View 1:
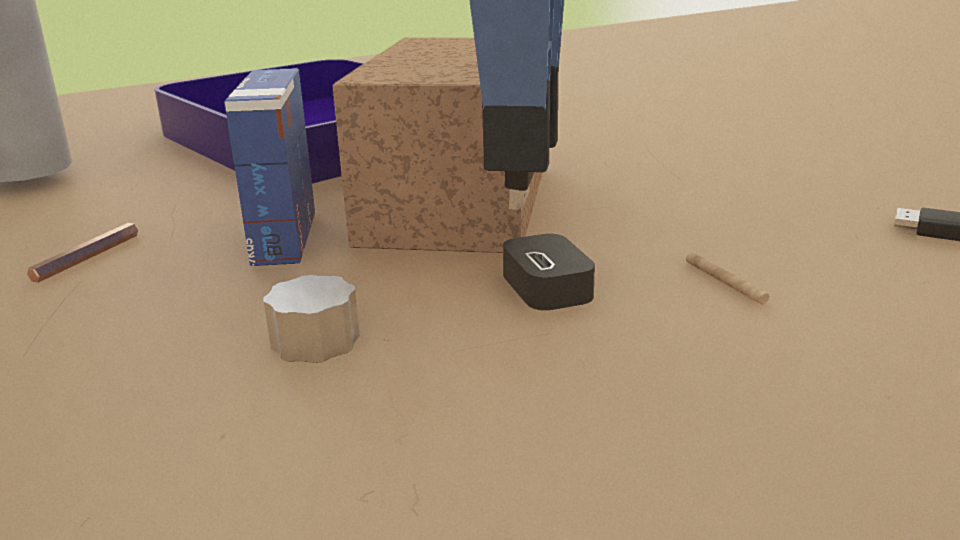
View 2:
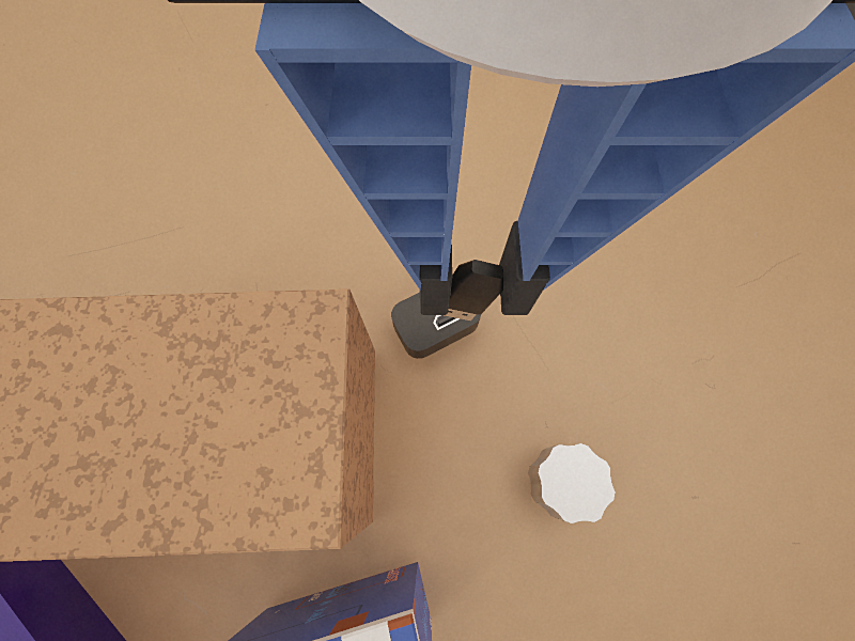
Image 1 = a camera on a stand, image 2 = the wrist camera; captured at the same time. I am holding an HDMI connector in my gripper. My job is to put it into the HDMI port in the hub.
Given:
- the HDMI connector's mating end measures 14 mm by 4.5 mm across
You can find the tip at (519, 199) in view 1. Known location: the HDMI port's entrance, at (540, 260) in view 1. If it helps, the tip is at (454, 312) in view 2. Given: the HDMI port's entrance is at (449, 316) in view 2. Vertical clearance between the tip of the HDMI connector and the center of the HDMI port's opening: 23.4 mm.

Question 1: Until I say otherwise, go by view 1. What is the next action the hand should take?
Swing the HDMI connector's back end 2.1 degrees left and 16.2 degrees away from the camera, pivoting on its tip. Roll it 33.5 degrees counterclockwise, as seen from its back end. Shift the HDMI connector 7 mm right and 1 mm toward the camera. Then guide it straight in.

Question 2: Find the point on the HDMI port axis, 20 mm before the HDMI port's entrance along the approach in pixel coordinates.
(541, 208)

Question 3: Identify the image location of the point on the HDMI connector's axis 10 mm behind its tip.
(520, 175)

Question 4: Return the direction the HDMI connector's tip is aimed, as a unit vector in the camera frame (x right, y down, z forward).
[0.00, 0.76, 0.65]

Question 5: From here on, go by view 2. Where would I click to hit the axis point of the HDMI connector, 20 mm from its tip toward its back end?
(472, 288)

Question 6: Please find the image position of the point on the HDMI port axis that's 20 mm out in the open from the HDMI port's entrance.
(452, 298)

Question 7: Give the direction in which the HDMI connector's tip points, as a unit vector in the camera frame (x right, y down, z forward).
[-0.27, 0.41, 0.87]

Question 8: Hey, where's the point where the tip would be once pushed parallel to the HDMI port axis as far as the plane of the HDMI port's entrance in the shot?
(450, 332)

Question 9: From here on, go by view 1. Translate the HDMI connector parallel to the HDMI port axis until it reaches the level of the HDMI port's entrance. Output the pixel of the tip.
(520, 259)

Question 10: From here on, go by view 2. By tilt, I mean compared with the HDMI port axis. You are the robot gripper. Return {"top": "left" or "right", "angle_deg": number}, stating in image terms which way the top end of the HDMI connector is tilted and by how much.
{"top": "right", "angle_deg": 14.9}

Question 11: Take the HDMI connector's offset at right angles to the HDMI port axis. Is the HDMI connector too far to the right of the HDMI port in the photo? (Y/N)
Y
